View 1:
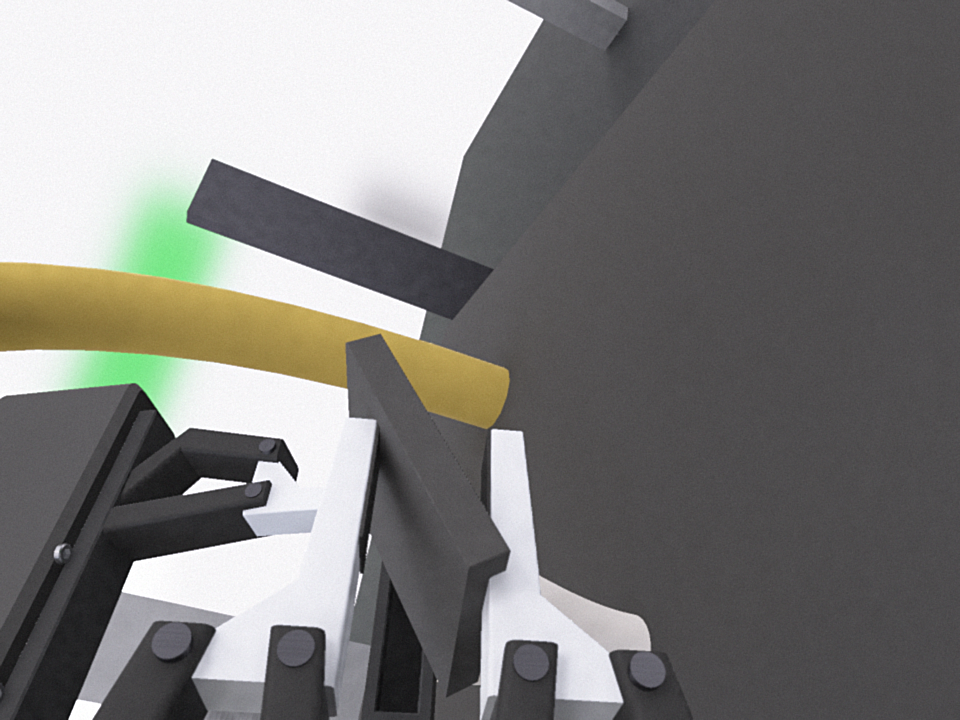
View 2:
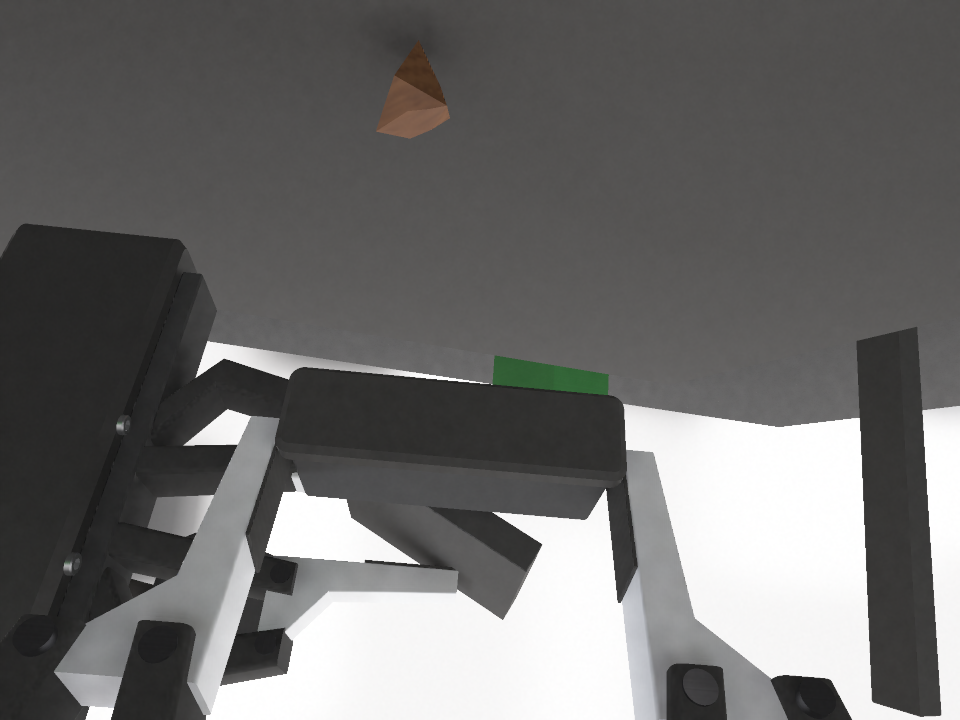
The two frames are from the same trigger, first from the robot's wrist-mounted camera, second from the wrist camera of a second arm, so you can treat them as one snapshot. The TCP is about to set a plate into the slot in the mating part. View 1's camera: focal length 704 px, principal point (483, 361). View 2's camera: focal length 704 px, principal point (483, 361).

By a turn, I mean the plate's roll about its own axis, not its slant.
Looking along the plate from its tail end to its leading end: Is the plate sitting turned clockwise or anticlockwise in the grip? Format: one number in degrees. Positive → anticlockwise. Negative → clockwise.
29
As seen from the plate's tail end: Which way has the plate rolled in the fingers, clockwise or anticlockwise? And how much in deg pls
29 degrees anticlockwise
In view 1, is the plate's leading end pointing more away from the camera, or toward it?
away
